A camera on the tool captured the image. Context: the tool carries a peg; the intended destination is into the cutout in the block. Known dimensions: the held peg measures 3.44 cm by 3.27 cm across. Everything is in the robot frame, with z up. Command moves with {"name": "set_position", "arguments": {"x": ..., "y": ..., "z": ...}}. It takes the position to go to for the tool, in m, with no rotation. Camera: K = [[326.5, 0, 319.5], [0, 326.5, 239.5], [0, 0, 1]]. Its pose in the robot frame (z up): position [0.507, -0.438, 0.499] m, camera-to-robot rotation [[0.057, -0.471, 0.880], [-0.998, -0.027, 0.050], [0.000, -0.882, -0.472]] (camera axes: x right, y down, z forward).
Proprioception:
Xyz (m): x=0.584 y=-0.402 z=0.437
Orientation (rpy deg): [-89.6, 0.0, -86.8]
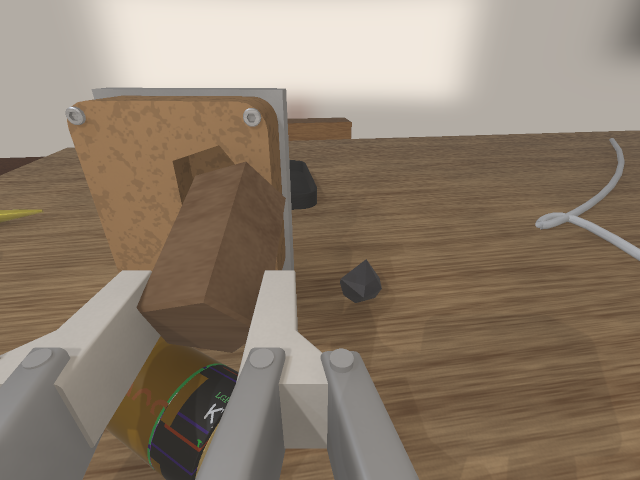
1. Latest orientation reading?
[-89.6, 0.0, -86.8]
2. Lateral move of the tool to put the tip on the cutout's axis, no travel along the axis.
{"name": "set_position", "arguments": {"x": 0.584, "y": -0.386, "z": 0.437}}
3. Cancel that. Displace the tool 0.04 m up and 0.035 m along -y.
{"name": "set_position", "arguments": {"x": 0.584, "y": -0.437, "z": 0.477}}
